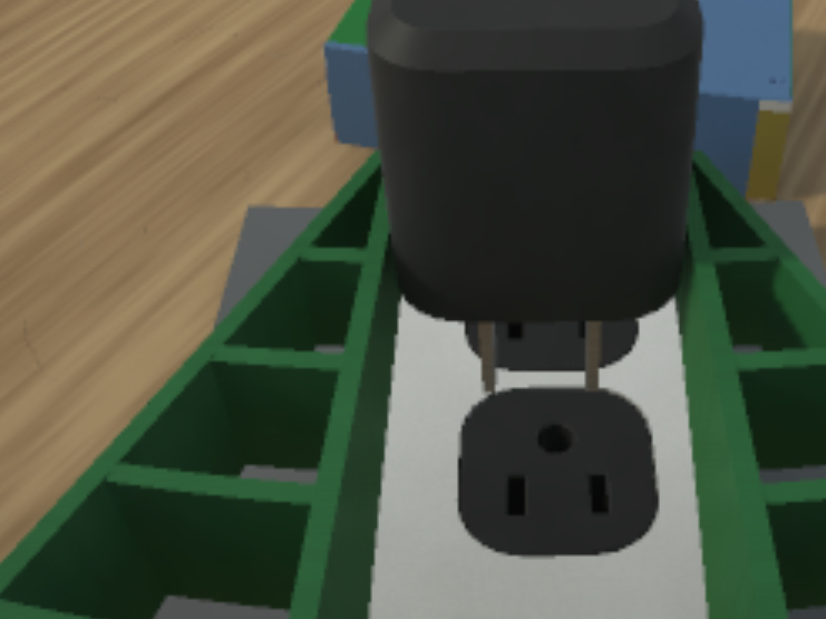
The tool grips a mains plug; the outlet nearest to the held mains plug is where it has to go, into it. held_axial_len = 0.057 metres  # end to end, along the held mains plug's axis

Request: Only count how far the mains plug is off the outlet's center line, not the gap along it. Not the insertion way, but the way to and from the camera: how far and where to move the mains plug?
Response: 5.2 mm farther from the camera
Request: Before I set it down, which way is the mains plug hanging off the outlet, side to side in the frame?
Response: Left
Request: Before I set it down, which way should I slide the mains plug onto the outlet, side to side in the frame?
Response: Right
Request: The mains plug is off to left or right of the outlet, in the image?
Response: Left
